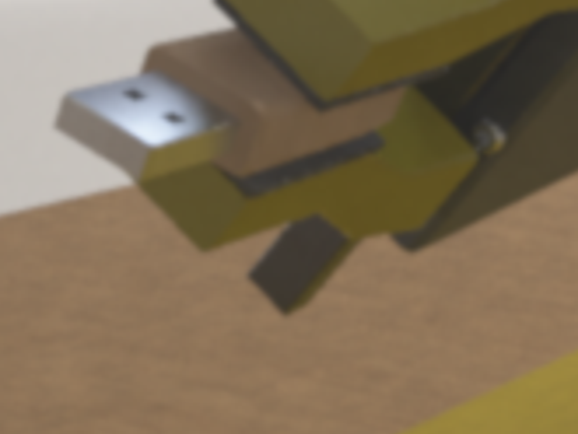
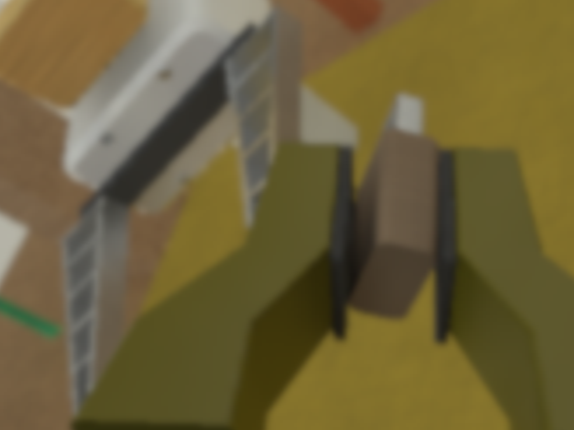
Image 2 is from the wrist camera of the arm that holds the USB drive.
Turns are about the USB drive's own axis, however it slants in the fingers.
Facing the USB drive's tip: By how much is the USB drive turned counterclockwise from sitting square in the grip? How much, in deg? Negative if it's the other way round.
+17.1

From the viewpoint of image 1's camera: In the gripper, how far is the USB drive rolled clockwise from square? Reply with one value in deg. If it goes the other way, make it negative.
-17.1

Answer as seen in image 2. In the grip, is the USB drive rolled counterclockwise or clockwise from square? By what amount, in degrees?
clockwise, 17.1 degrees
